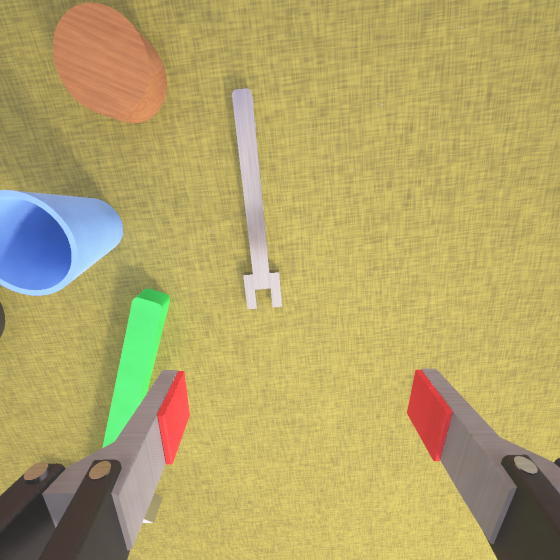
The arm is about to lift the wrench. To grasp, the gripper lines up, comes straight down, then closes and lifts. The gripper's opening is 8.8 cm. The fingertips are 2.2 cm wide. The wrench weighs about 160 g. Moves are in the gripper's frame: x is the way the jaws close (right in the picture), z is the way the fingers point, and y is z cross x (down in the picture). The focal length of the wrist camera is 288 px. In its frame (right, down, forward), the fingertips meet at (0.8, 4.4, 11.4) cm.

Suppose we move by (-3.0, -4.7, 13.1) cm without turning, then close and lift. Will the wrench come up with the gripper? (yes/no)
no

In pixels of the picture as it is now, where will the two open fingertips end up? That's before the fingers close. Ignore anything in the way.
(189, 220) and (305, 221)

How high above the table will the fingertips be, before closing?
1.2 cm

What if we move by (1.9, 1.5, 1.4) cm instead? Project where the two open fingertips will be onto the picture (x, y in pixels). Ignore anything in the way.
(241, 398) and (433, 397)

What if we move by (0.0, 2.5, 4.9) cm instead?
(215, 367) and (366, 366)

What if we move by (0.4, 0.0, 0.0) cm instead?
(196, 393) and (419, 391)

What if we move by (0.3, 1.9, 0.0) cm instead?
(198, 430) and (409, 427)
